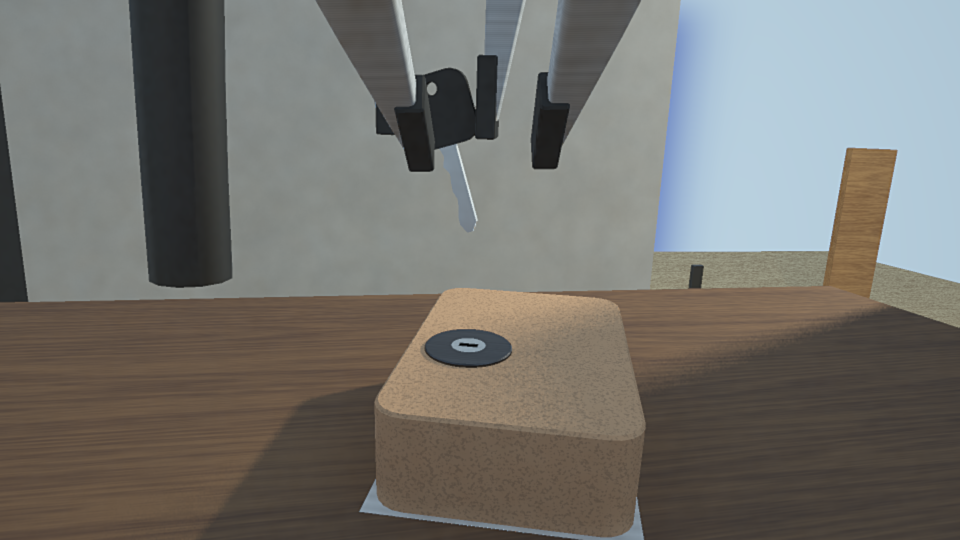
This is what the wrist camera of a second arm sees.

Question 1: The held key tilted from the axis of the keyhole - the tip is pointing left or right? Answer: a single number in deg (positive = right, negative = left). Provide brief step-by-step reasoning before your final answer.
Tip at [470, 231]
50 mm back along its center line: [429, 78]
If it were straight, that would be at [475, 72]
The difference has a component of 46.4 px left
At about 3.22 px/mm, that's 46.4 / 3.22 = 14.4 mm
Its tail end leans asin(14.4 / 50) = 17° that way, so its tip points right
Final answer: 17
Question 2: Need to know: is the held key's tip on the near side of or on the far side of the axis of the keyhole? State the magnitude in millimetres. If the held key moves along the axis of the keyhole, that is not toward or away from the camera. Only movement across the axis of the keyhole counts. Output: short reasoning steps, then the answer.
Tip at [470, 231], keyhole at [468, 345]
Gap along the axis ≈ 42.0 mm
Pushed straight in, it lands at [467, 348]
Its miss has a component of 2.9 px to the near side
Scale that way ≈ 1.17 px/mm
Offset = 2.9 / 1.17 = 2.5 mm
Final answer: 2.5 mm to the near side
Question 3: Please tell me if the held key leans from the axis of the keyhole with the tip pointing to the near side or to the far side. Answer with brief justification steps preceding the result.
If it were straight, the held key would be seen about 77° from end-on
It's seen about 82° from end-on
Its tail end leans 82 - 77 = 5° to the far side, so its tip points to the near side
Final answer: Near side
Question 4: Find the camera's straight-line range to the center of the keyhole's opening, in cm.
21.7 cm
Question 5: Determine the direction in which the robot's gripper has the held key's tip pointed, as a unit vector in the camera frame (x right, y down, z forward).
[0.26, 0.94, 0.21]
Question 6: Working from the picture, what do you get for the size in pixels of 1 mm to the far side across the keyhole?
1.2
